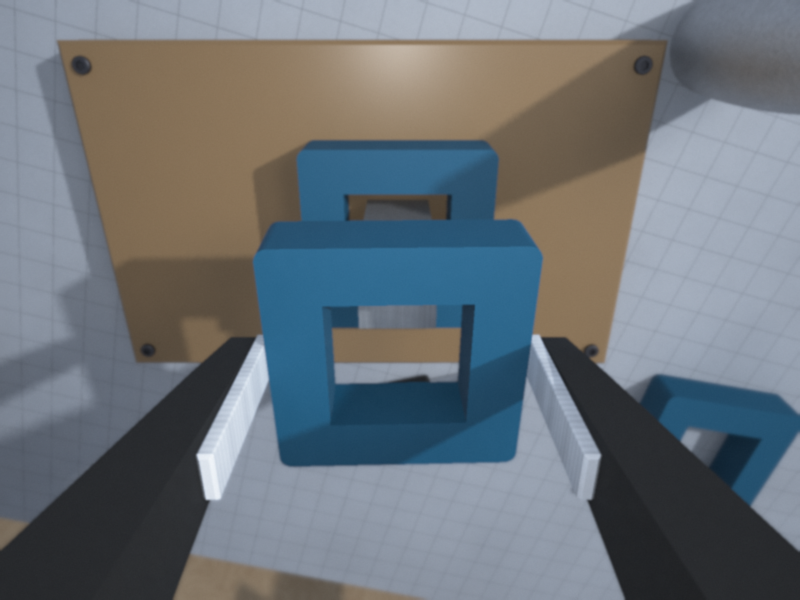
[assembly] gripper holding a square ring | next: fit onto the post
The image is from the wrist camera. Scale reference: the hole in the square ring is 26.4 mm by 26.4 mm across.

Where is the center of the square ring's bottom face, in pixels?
[396, 330]
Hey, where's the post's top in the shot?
[397, 293]
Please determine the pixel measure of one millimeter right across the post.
4.8
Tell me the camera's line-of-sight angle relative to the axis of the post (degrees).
26
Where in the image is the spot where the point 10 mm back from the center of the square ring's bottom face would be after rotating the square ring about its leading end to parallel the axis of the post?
[396, 356]
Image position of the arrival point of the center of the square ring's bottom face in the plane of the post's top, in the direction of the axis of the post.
[396, 321]
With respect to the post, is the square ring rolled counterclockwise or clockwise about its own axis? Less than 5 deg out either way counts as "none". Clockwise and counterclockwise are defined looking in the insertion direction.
none
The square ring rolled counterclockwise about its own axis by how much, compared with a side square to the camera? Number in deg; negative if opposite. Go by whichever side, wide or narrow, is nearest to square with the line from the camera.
-3
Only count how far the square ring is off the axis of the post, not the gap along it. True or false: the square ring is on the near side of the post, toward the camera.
False
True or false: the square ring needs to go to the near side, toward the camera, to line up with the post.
True
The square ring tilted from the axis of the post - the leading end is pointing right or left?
left
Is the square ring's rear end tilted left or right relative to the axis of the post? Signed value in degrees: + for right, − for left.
2
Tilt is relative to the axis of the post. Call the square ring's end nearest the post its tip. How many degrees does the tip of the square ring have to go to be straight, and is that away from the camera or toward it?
2°, away from the camera
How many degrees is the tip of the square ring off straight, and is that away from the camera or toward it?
2°, toward the camera
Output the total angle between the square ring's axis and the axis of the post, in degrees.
3
